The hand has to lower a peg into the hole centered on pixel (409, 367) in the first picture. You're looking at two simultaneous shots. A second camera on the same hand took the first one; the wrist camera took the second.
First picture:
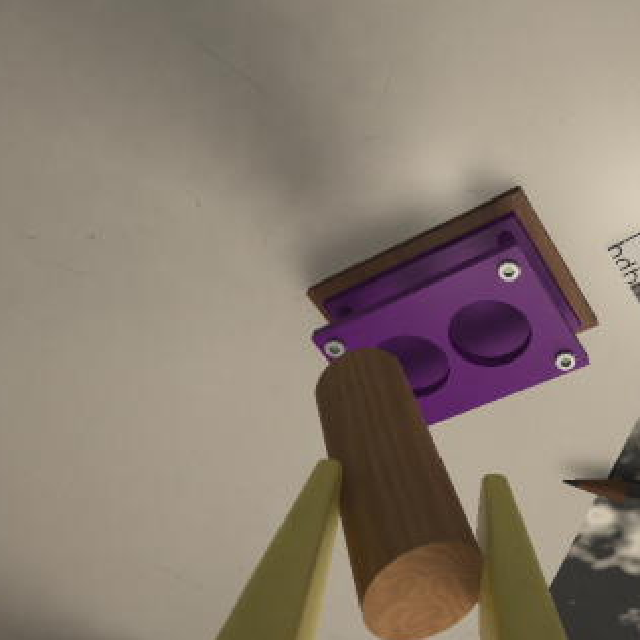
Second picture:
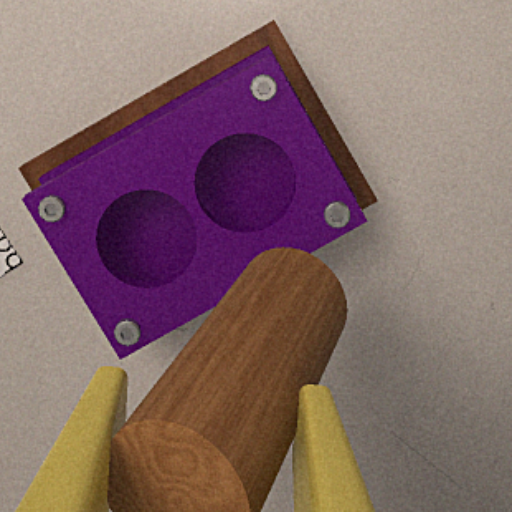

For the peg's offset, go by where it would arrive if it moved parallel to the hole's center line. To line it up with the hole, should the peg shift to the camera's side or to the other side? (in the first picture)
the other side
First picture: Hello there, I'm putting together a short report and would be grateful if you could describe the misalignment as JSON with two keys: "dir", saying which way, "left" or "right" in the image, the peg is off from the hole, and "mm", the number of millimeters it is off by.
{"dir": "left", "mm": 12.3}
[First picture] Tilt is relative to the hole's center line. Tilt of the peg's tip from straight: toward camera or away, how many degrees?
Away, 8°
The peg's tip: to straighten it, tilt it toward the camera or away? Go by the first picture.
Toward, by 8°.
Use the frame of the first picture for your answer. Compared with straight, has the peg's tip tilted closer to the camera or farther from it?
Farther from the camera.
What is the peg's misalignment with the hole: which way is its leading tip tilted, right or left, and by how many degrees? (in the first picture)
Left, 20 degrees
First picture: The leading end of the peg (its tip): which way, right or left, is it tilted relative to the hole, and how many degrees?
Left, 20°
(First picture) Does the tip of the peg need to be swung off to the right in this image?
Yes.
